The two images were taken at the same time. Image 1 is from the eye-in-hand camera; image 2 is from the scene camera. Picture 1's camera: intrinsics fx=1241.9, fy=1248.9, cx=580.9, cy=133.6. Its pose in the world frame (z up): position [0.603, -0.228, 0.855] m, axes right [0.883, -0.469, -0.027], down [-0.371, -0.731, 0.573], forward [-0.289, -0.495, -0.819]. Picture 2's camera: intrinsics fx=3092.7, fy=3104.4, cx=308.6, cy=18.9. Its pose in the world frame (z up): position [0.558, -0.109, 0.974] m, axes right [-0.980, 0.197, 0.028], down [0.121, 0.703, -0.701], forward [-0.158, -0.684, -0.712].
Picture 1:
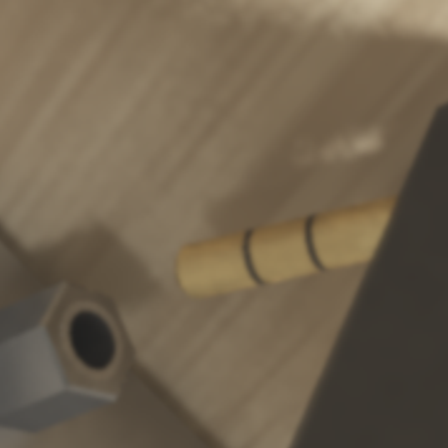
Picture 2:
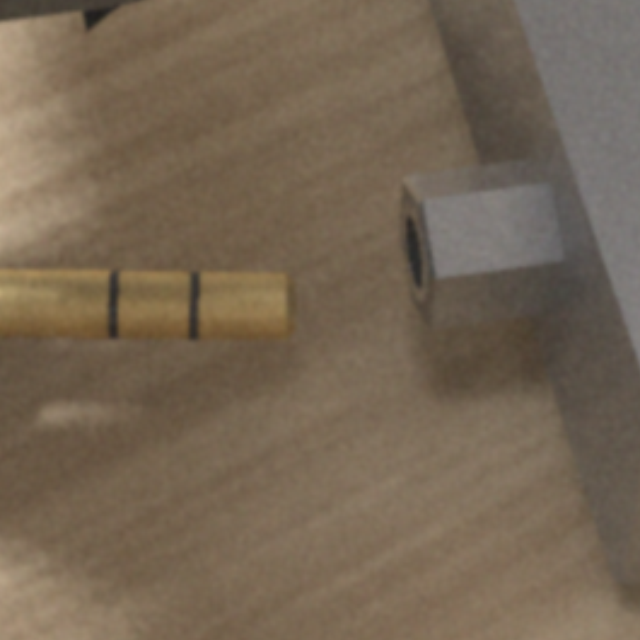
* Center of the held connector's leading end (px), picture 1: (185, 273)
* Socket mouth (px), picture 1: (92, 340)
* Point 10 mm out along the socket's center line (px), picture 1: (161, 310)
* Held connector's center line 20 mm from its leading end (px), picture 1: (346, 236)
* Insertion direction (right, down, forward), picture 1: [-0.88, 0.37, 0.29]
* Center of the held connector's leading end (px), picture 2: (295, 307)
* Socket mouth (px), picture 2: (414, 252)
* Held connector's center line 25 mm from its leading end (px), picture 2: (29, 304)
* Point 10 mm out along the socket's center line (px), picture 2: (309, 266)
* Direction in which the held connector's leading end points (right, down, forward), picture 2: [1.00, 0.01, 0.02]
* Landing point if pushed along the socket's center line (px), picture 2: (411, 291)
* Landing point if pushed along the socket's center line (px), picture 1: (109, 305)
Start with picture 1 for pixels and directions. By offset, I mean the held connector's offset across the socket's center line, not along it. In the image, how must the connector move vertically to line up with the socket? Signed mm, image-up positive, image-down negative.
-2.8 mm
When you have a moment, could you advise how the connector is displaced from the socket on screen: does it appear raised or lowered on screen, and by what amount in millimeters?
Raised, 2.8 mm
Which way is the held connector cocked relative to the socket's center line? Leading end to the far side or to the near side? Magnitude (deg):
Near side, 6°
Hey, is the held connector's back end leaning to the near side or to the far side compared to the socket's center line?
Far side
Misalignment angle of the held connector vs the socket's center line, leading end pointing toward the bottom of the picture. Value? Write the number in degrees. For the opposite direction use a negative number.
-9
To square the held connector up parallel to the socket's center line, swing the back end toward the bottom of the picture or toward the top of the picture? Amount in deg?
Up, 9°
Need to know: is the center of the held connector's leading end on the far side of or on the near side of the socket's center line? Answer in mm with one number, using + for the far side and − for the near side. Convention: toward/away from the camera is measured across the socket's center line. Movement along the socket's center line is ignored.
+5.0
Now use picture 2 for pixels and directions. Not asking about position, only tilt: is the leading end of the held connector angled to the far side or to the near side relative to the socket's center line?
Near side
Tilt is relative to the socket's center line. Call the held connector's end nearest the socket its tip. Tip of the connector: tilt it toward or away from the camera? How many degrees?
Away, 7°
